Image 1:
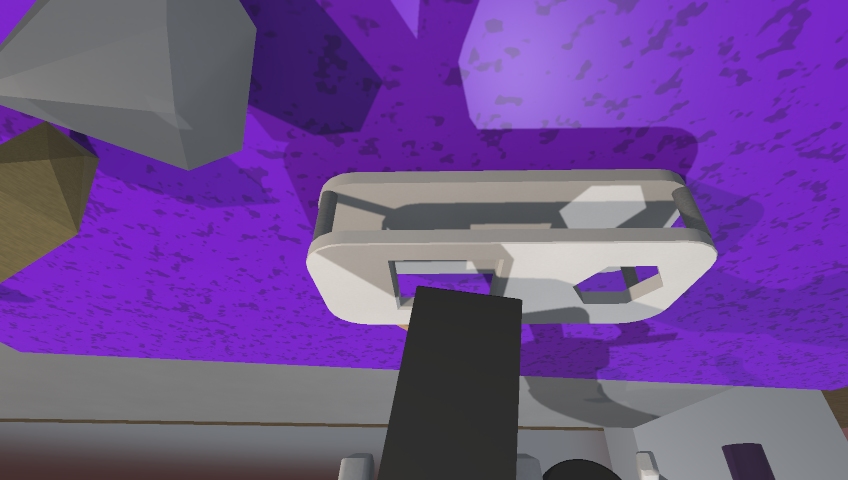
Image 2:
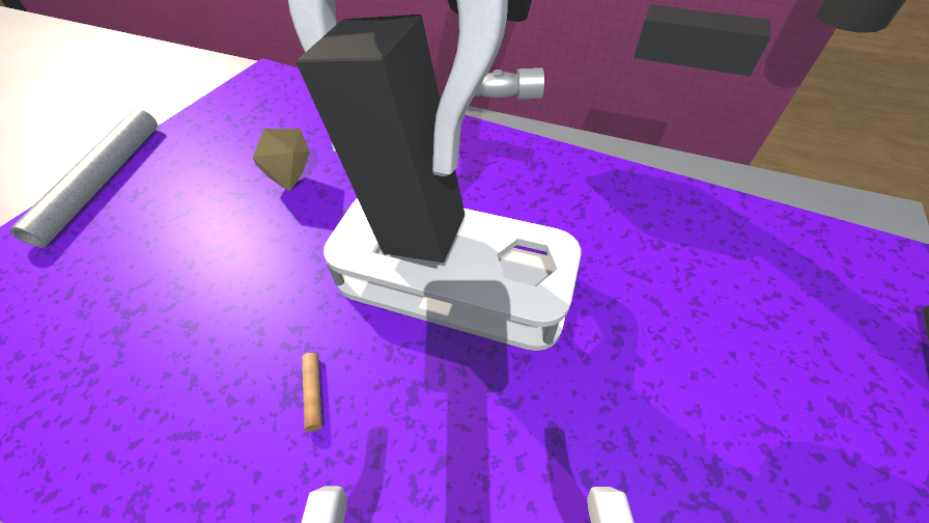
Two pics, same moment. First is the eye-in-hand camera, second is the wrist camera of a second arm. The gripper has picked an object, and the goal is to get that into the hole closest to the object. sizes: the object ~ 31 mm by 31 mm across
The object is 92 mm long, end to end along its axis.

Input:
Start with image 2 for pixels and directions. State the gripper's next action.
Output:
Tilt the object's back end 8 degrees right and 4 degrees closer to the camera, pivoting on its tip. Shift the object 4 mm left and 7 mm farther from the camera. Then slide it straight in.
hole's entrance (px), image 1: (445,287)
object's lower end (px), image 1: (466,313)
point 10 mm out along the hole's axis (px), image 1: (445,315)
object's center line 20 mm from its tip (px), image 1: (458,375)
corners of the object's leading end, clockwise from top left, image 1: (419,285), (520,298), (506,337), (422,325)
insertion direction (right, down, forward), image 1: [0.00, -0.82, 0.57]
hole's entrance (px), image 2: (417,235)
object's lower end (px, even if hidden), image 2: (425,234)
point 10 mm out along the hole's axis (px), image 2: (414,221)
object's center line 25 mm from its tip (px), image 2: (411,194)
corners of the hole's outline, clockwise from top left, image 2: (400,206), (457,219), (435,267), (374,251)
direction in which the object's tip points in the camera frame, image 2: [0.17, 0.65, 0.74]
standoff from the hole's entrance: 7 mm
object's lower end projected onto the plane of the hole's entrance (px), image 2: (426,244)
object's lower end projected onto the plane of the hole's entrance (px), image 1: (465,293)
